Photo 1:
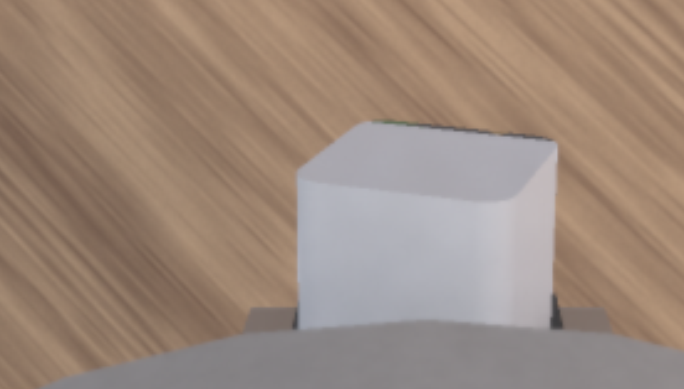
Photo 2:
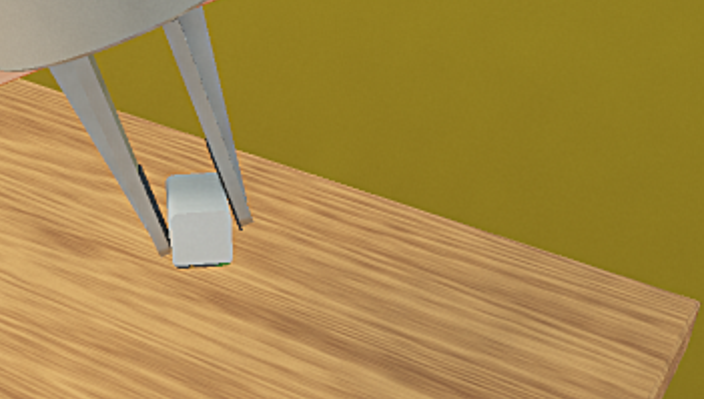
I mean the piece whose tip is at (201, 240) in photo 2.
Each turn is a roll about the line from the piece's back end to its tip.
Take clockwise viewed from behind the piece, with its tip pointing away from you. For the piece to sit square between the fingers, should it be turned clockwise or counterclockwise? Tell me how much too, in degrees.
18° clockwise

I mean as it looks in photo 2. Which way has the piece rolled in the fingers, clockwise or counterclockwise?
clockwise

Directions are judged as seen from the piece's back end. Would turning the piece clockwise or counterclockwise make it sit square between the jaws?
clockwise
